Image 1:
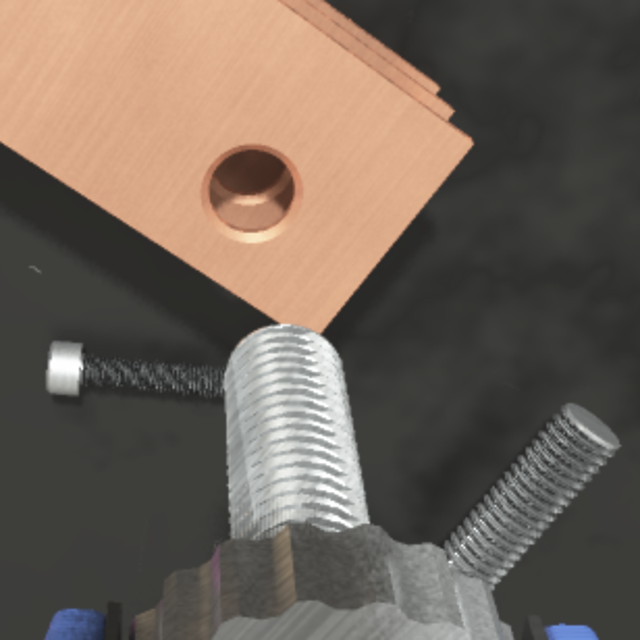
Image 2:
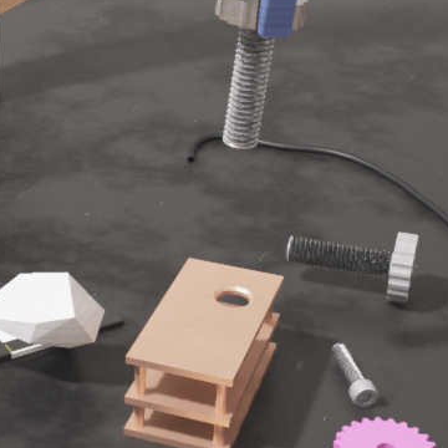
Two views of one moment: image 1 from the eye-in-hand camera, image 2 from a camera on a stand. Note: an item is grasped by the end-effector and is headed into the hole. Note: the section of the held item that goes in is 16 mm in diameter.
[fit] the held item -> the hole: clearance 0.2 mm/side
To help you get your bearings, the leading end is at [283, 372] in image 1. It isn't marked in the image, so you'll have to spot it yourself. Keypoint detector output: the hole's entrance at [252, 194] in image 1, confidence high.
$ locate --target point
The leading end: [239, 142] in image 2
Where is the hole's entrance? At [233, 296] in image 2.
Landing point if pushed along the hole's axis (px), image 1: [260, 183]
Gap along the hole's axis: 81.0 mm
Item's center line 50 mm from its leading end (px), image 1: [310, 623]

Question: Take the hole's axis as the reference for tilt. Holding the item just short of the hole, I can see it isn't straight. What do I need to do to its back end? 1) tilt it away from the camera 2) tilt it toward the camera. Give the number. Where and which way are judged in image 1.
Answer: 2
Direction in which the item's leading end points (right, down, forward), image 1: [0.00, -0.54, 0.84]
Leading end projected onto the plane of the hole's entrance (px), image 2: [228, 295]
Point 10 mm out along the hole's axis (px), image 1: [253, 212]
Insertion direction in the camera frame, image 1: [0.01, -0.47, 0.88]

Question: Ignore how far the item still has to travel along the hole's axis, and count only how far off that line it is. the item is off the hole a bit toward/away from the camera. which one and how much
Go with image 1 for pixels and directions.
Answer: toward, 2.0 mm

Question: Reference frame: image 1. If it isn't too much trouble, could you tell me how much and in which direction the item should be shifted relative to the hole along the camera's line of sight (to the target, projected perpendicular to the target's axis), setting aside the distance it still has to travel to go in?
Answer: 2.0 mm away from the camera

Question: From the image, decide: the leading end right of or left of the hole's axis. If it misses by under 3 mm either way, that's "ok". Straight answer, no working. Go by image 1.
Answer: ok

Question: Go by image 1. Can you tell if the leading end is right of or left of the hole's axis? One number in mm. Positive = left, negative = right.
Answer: -1.9
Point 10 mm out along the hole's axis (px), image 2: [234, 279]
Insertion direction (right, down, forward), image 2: [-0.02, 0.85, 0.52]
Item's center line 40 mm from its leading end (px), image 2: [253, 57]

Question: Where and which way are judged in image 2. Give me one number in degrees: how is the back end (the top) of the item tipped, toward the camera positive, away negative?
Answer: -2°

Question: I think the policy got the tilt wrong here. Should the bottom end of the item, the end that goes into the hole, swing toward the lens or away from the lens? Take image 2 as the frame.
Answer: away
